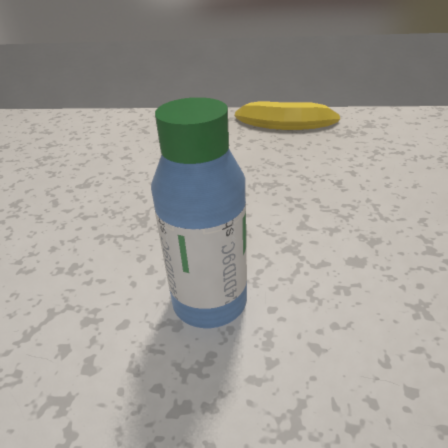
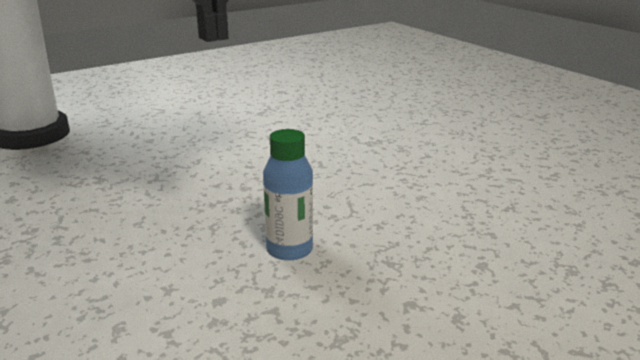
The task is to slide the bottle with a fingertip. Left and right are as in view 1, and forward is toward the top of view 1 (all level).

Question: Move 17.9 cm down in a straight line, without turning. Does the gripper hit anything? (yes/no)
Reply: yes
